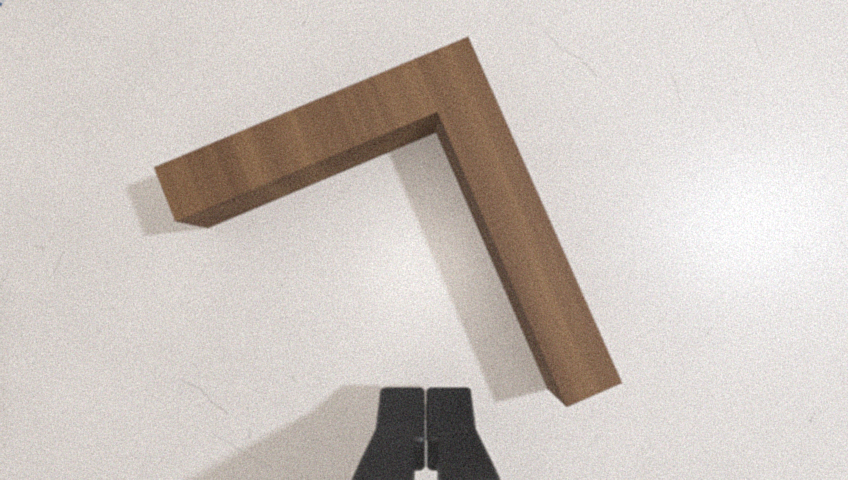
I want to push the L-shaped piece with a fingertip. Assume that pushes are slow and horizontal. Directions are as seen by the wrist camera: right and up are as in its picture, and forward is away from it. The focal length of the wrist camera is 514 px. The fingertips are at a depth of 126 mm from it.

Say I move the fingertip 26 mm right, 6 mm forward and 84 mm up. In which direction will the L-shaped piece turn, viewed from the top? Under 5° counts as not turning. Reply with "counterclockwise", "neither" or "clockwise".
counterclockwise

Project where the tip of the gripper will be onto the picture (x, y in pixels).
[528, 63]

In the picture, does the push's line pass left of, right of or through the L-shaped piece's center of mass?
Right of it

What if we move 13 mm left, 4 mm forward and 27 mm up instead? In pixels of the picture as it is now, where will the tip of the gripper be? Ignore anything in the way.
[372, 288]
